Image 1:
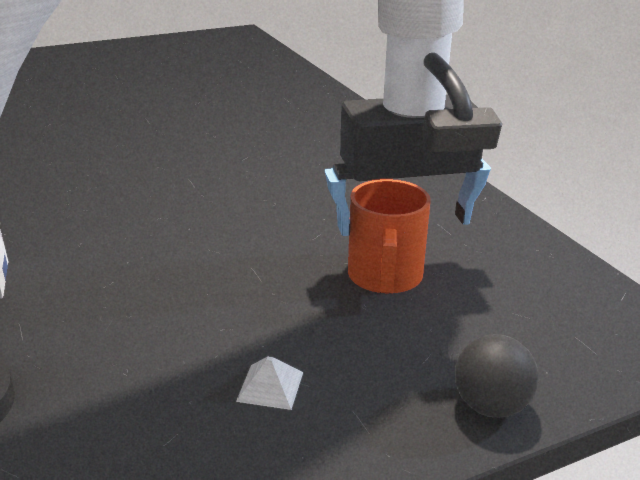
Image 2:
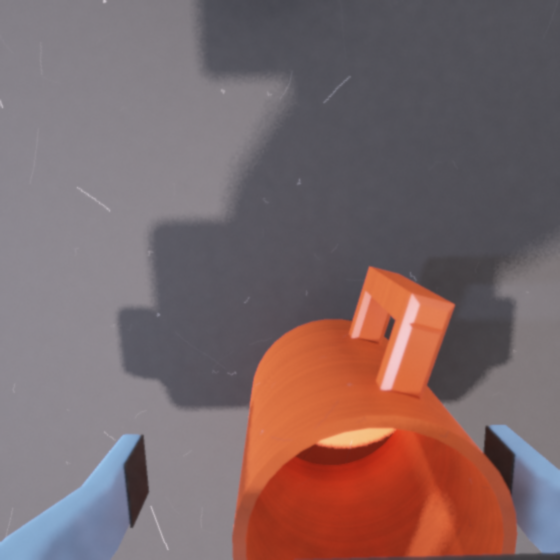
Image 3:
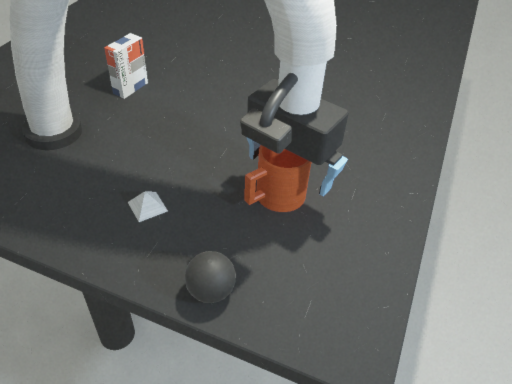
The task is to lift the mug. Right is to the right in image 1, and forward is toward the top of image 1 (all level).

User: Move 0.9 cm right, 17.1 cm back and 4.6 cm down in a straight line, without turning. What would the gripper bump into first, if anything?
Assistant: The ball
